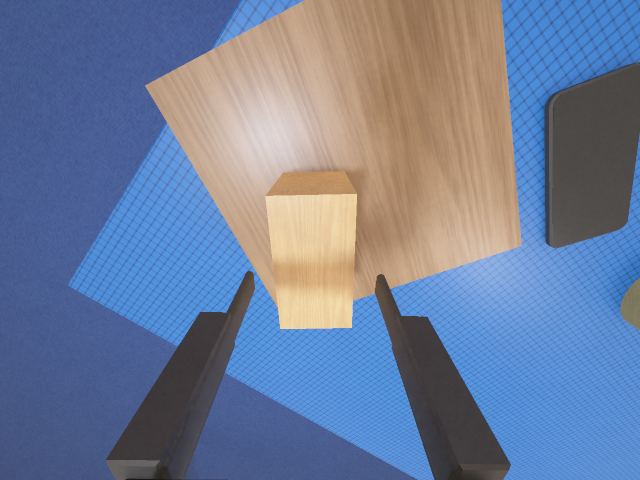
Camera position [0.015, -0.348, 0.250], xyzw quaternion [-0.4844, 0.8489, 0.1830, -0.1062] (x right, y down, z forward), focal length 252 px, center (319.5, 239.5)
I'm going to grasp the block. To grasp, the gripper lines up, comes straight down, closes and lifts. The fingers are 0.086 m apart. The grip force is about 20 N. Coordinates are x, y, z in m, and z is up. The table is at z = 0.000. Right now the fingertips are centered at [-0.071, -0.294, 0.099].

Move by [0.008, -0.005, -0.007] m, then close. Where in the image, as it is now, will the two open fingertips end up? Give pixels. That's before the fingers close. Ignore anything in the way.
[256, 263] and [375, 266]

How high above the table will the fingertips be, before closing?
0.091 m

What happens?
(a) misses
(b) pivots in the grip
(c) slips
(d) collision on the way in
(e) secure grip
a

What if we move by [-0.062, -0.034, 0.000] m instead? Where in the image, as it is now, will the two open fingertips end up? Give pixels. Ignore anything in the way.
[338, 320] and [448, 322]

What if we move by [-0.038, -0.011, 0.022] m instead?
[293, 333] and [420, 335]

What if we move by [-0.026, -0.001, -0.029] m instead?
[282, 283] and [383, 285]

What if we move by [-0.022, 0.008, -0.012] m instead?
[267, 296] and [375, 298]
